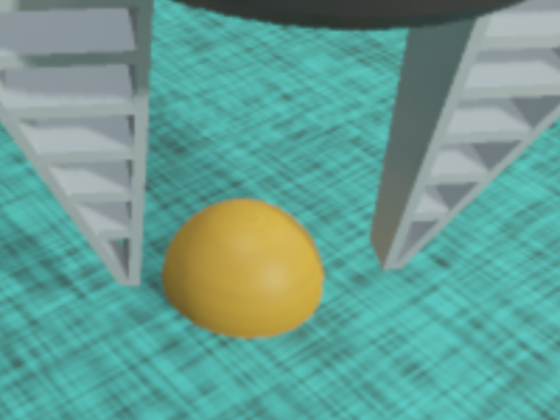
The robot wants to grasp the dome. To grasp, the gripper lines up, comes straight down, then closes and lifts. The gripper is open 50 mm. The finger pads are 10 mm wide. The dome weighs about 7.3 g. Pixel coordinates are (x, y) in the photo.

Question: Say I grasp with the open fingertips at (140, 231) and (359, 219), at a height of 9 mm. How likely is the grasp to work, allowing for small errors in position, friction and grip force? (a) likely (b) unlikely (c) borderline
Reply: c
